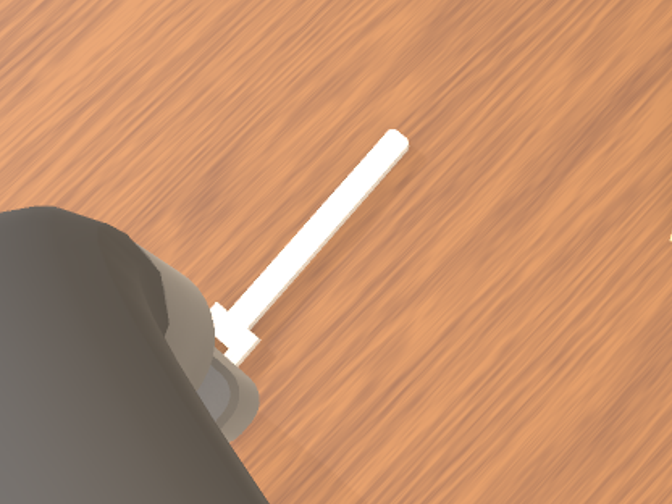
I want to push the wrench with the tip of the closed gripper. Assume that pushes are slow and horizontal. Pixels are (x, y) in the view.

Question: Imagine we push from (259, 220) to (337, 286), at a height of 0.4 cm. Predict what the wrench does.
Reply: It slides, and turns clockwise by about 25° (seen from above).
